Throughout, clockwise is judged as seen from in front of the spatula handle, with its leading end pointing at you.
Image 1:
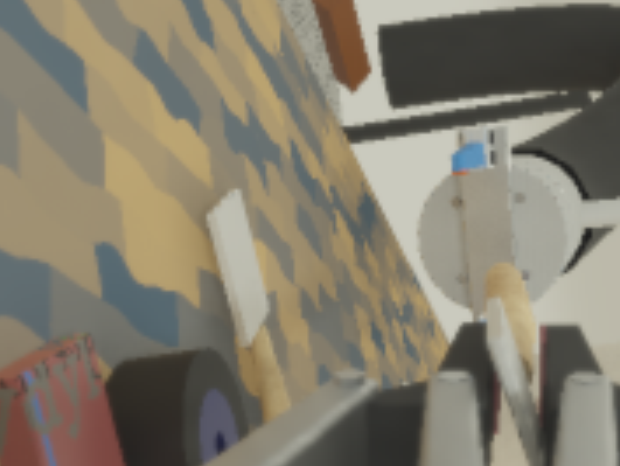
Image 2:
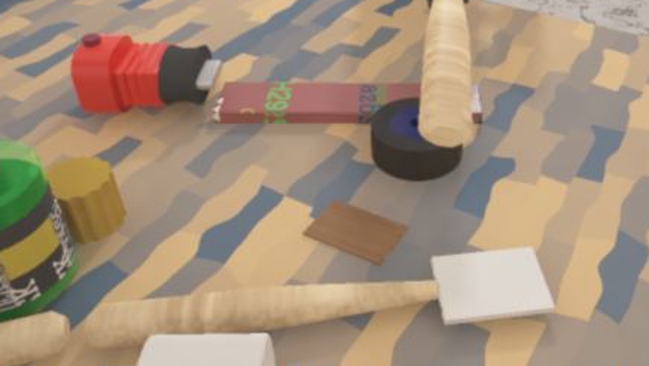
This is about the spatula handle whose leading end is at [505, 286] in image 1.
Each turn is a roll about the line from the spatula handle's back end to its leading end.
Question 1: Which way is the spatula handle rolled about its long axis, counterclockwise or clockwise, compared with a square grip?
Clockwise

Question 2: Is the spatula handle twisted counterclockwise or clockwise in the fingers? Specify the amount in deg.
Clockwise, 19°
